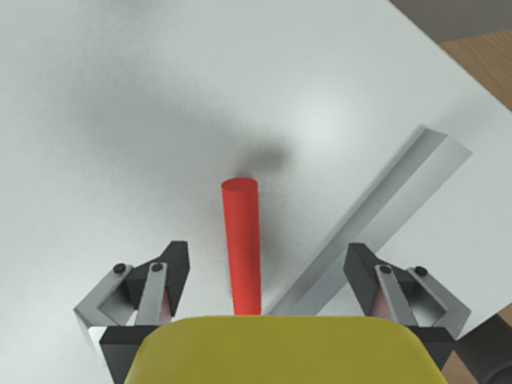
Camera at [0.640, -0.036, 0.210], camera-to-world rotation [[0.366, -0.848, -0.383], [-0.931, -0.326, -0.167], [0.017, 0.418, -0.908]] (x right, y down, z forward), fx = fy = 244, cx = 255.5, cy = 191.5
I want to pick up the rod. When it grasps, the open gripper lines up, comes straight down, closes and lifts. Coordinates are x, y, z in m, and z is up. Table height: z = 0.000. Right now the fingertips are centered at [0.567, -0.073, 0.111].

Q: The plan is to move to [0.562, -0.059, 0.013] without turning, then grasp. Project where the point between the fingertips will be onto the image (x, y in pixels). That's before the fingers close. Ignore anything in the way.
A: [243, 181]

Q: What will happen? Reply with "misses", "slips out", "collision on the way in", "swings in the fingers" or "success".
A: success
